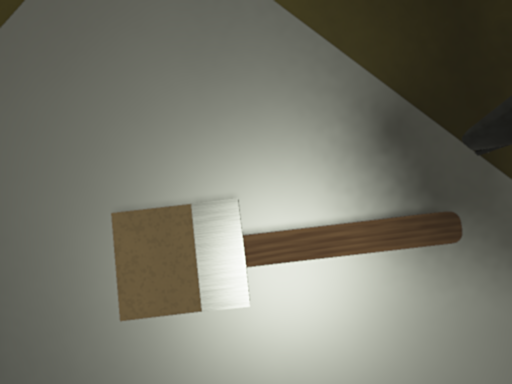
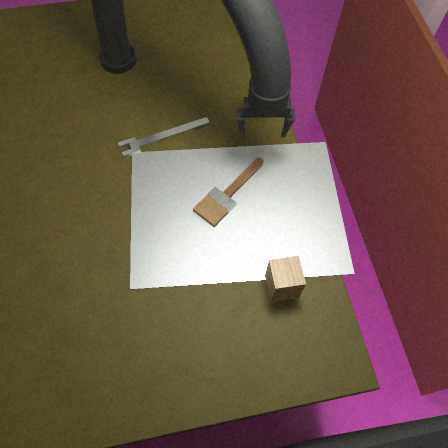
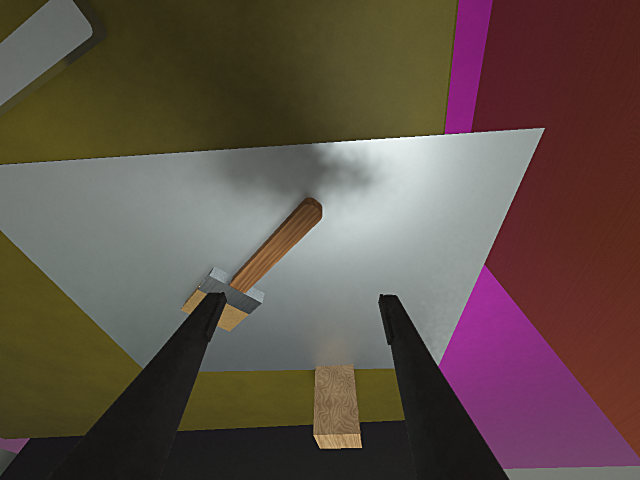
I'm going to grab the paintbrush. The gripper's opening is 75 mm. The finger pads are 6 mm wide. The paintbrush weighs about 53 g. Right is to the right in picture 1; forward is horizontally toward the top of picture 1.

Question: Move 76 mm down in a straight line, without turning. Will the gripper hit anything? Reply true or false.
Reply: false
